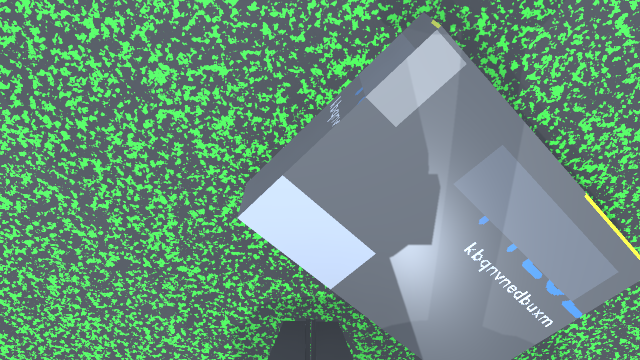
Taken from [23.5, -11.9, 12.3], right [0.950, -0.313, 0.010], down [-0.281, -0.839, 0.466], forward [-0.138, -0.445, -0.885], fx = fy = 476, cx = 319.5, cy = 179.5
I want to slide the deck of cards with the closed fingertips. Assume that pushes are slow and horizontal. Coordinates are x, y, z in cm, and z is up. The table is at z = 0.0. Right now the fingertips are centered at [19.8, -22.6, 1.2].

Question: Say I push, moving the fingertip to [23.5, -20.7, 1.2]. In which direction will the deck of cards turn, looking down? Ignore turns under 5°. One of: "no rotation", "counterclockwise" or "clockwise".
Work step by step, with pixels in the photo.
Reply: The push goes from [310, 336] to [412, 258].
In the photo, it goes mostly right.
The center of mass is at [444, 226]. Projected to the push's height, it's at [447, 232].
The push's line passes through the center of mass.
Pushing right, through the center of mass, slides it with almost no turn.
Answer: no rotation
